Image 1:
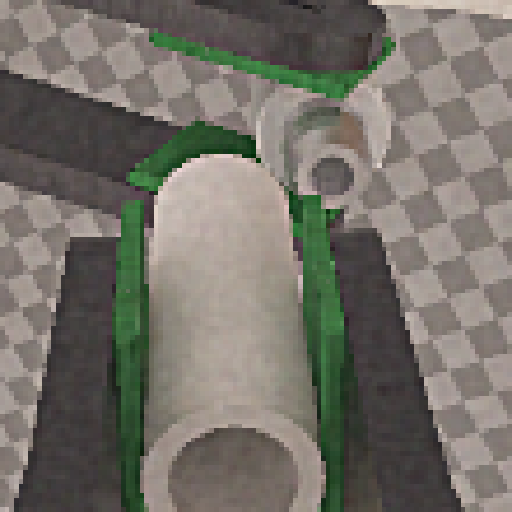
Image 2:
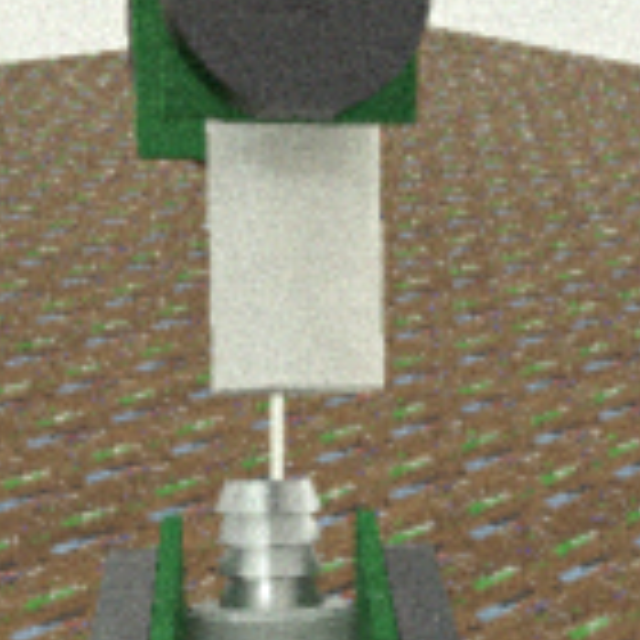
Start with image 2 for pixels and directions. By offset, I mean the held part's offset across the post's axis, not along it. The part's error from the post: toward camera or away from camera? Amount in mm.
Toward camera, 14 mm.
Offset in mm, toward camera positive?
14 mm
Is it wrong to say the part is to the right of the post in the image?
No
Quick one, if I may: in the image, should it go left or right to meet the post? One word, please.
left
